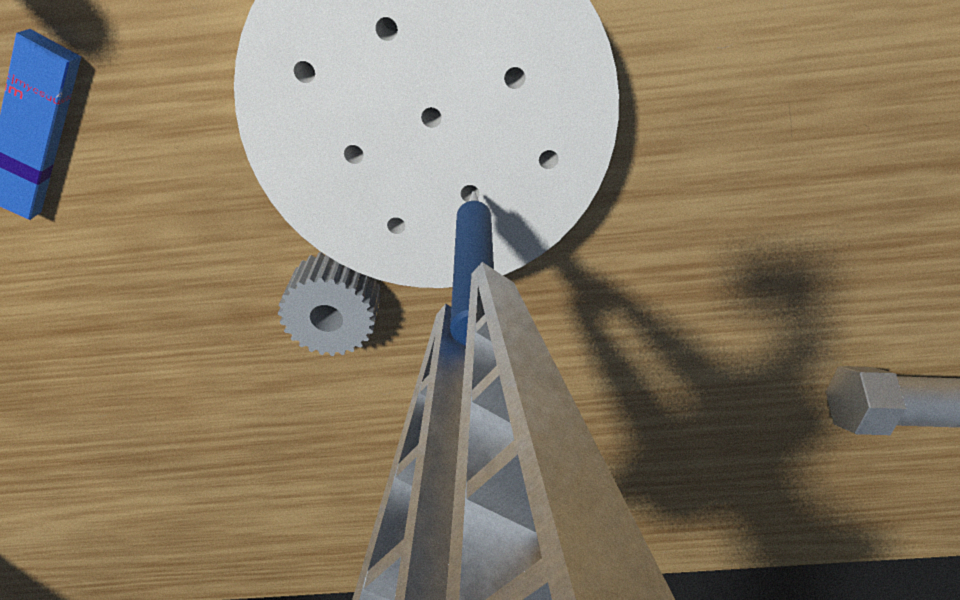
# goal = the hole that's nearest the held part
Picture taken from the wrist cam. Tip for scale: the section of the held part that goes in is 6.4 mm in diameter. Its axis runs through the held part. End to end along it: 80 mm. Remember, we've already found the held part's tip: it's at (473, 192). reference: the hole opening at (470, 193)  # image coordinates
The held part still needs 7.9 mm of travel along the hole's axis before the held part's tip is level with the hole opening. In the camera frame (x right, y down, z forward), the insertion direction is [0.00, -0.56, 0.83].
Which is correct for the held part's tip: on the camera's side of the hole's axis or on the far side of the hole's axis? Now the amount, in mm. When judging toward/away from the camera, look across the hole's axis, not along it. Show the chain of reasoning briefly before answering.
Tip at (473, 192), hole at (470, 193)
Gap along the axis ≈ 7.9 mm
Pushed straight in, it lands at (473, 183)
Its miss has a component of 10.0 px towards the camera
Scale that way ≈ 2.61 px/mm
Offset = 10.0 / 2.61 = 3.8 mm
Answer: 3.8 mm to the camera's side
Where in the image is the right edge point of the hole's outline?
(479, 193)
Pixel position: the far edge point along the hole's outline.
(469, 202)
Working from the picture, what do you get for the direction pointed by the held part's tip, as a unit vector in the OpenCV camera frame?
[0.00, -0.56, 0.83]
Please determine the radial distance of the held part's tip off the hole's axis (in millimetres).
4.1
